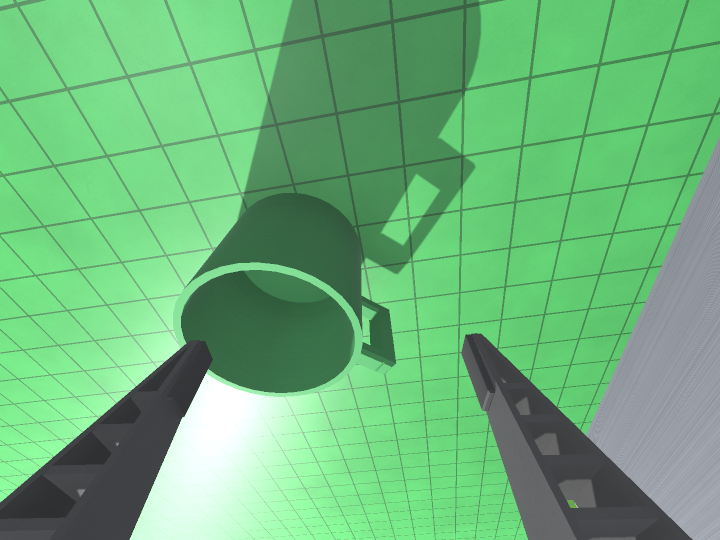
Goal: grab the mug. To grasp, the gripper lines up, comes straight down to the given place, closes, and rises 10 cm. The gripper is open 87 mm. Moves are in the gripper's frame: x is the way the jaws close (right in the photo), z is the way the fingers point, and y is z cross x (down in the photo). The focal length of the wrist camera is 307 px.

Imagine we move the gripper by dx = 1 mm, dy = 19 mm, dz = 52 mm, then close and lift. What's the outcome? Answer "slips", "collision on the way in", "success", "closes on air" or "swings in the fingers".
success

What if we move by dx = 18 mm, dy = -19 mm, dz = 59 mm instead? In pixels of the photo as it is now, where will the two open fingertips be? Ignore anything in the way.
[286, 224] and [471, 219]

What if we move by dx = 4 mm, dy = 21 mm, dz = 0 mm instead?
[236, 387] and [463, 382]
